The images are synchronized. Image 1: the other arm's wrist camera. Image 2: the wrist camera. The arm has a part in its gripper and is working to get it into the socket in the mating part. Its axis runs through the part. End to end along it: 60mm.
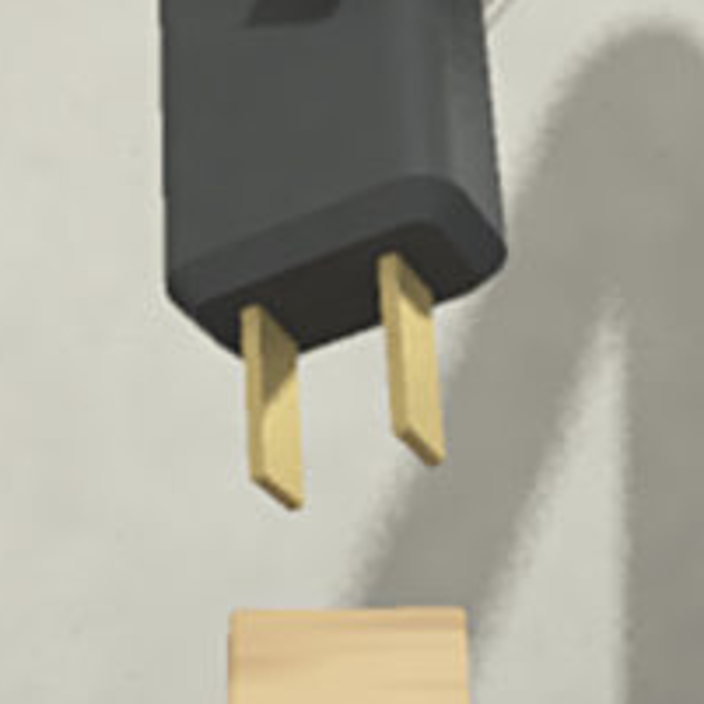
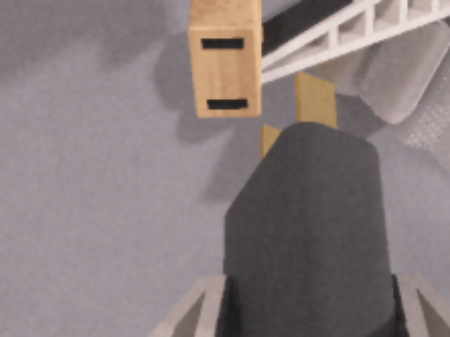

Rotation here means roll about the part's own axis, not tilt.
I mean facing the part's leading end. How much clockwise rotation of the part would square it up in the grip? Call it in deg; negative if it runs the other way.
28
